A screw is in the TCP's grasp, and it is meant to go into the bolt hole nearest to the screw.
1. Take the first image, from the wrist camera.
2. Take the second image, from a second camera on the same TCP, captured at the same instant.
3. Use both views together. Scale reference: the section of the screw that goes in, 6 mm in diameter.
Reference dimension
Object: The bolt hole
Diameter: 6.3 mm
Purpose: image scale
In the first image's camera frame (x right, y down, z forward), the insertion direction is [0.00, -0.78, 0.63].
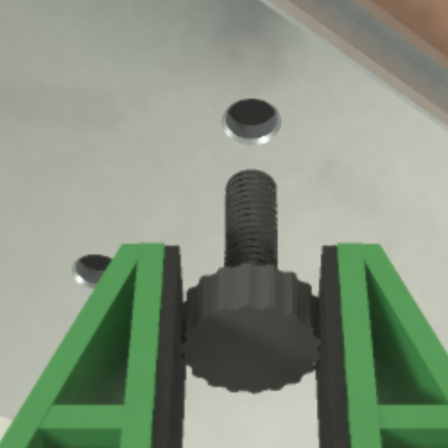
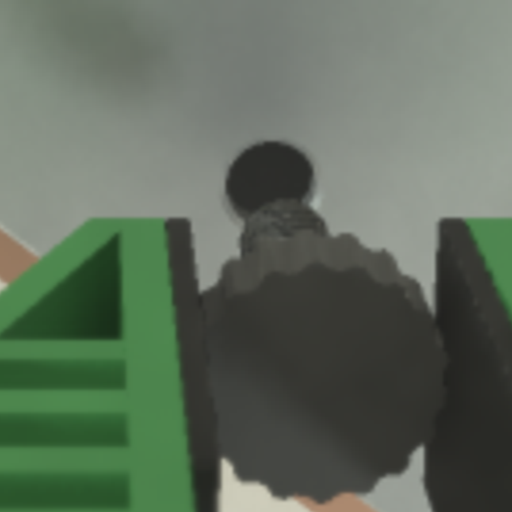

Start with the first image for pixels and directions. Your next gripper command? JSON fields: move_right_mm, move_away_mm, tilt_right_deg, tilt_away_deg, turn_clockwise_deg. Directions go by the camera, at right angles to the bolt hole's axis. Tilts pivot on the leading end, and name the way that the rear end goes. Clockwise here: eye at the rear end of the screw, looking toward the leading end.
{"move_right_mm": 0.0, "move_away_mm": 0.0, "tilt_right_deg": 0, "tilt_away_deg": 0, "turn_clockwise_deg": 0}
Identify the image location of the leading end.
x=251, y=187
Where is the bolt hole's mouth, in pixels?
x=251, y=122
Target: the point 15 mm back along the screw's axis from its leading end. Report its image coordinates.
x=251, y=284
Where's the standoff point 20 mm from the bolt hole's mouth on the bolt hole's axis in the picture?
x=251, y=241
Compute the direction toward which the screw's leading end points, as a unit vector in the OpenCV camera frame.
[0.00, -0.78, 0.63]
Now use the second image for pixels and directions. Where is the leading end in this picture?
x=284, y=242
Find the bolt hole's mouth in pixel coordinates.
x=271, y=187
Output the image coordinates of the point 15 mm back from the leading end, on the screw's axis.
x=305, y=326
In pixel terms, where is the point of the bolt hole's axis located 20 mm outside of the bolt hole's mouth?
x=295, y=287
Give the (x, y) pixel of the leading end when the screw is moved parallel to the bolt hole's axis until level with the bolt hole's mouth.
x=272, y=187
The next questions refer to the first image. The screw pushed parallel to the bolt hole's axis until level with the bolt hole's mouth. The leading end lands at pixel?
x=251, y=121
